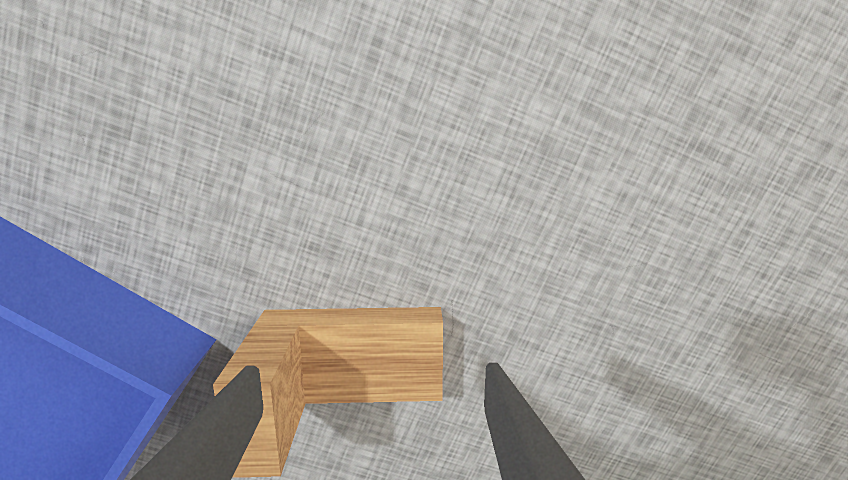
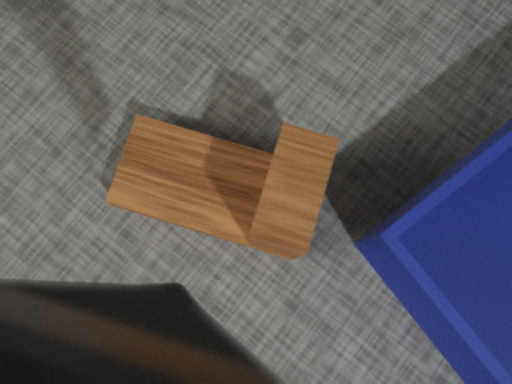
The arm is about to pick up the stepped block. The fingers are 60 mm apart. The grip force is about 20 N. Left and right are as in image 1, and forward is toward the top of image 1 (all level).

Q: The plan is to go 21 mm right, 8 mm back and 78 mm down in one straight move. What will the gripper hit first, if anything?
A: Nothing
